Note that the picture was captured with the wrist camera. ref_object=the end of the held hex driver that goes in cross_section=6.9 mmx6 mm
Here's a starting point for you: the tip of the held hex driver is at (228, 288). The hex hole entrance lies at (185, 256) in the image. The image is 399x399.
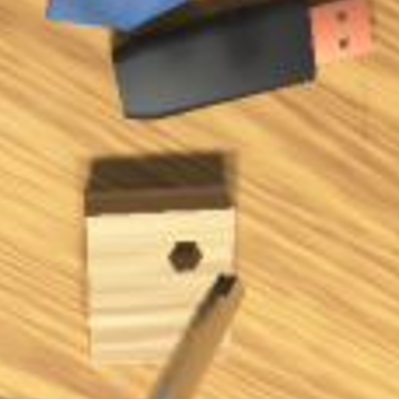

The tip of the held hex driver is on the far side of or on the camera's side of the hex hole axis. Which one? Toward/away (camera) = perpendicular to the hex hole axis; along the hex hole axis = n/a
Camera's side
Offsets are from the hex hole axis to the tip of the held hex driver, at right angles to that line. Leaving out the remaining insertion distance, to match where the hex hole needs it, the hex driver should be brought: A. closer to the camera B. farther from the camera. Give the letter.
B
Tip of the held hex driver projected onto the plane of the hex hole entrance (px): (200, 204)
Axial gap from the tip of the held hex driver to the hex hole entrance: 42.1 mm
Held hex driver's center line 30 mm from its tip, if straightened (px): (253, 367)
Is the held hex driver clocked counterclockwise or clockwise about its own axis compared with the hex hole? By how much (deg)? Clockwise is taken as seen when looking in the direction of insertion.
Hard to tell from this view: probably between 26 degrees clockwise and 3 degrees counterclockwise. A closer look or another angle would help.
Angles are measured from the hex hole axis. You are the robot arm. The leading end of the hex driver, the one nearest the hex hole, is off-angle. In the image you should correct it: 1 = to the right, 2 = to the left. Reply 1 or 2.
2
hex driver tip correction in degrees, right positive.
-19
